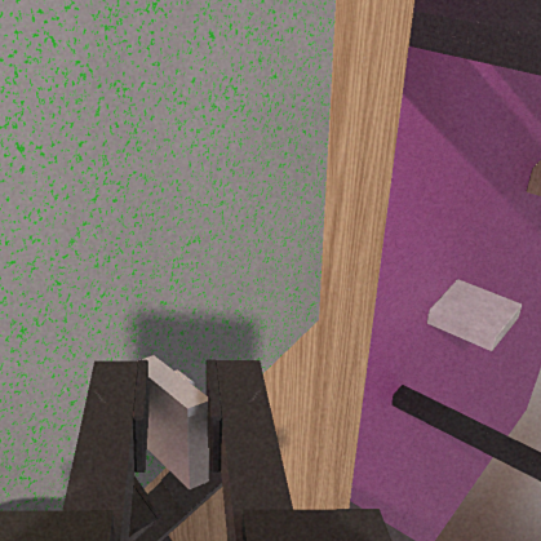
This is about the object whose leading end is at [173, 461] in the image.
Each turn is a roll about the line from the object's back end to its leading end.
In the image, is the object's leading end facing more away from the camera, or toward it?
away
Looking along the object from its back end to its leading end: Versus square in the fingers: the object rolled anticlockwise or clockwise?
anticlockwise
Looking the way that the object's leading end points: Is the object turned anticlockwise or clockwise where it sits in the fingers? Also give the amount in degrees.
anticlockwise, 32.0 degrees
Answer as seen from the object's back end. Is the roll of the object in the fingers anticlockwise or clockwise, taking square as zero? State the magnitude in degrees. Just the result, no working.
anticlockwise, 32.0 degrees
